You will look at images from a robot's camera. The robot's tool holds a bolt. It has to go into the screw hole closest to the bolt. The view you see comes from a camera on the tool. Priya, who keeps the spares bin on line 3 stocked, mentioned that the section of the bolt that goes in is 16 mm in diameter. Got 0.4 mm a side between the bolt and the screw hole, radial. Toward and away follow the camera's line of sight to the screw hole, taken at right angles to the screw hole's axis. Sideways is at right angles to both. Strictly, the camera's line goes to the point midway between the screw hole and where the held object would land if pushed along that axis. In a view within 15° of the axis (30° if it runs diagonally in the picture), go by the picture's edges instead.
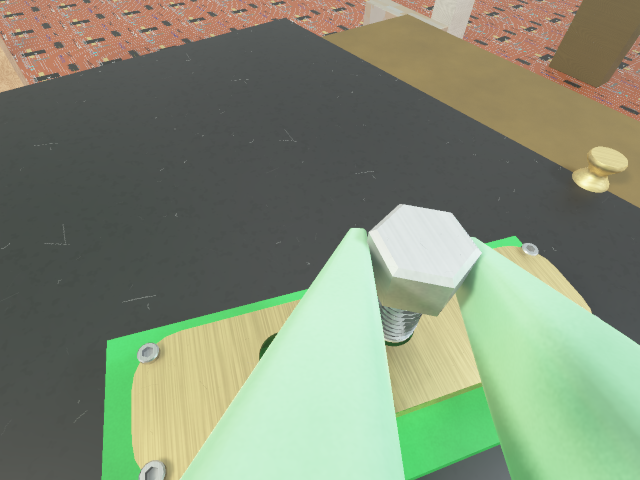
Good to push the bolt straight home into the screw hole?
Yes. It's lined up and straight, so guide it straight in.
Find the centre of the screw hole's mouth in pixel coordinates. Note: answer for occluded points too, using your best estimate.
[390, 323]
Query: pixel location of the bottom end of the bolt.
[391, 322]
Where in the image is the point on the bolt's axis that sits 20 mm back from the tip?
[404, 291]
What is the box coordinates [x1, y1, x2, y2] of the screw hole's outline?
[366, 302, 414, 346]
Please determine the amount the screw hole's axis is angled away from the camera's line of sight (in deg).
30
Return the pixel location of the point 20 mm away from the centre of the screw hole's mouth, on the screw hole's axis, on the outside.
[402, 294]
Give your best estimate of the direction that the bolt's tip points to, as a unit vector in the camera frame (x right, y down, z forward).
[-0.04, 0.64, 0.77]
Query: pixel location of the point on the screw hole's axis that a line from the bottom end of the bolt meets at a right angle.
[391, 321]
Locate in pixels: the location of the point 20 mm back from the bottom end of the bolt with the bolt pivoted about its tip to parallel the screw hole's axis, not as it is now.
[404, 291]
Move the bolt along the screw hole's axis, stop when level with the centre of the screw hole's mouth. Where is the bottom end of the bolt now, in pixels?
[390, 324]
